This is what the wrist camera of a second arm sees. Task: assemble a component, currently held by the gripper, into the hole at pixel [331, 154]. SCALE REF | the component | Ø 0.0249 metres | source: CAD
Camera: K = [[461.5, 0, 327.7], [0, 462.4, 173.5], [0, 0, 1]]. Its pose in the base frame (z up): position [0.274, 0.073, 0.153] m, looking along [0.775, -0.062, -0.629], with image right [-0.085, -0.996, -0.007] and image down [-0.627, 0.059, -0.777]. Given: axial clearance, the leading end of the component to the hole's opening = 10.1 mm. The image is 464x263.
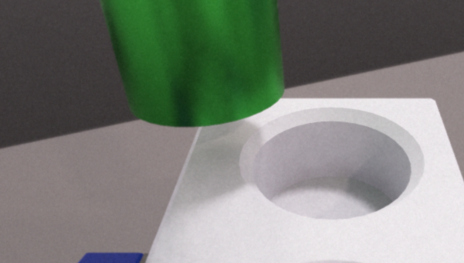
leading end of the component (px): (209, 93)
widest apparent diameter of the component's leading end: 156 px
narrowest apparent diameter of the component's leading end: 57 px
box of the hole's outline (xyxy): [251, 112, 412, 209]
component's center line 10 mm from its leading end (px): (198, 31)
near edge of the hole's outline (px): (345, 209)
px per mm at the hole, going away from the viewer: 3.5
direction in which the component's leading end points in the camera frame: [0.03, 0.84, 0.54]
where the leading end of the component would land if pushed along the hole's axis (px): (218, 143)
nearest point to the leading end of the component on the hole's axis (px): (332, 103)

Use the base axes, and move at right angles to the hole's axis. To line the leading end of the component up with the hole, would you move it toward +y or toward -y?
-y

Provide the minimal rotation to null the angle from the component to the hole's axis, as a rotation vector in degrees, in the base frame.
[1, -7, 0]

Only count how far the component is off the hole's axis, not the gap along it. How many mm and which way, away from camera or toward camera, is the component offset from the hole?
6 mm away from the camera.

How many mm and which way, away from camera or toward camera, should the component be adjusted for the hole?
6 mm toward the camera.

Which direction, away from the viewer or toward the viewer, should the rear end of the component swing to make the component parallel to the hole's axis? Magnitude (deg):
7° toward

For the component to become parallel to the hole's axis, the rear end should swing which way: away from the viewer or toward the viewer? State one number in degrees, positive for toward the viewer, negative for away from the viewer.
7

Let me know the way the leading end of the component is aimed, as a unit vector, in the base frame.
[-0.12, -0.01, -0.99]

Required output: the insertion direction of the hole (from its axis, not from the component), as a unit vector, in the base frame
[0.00, 0.01, -1.00]
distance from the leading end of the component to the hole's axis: 21 mm
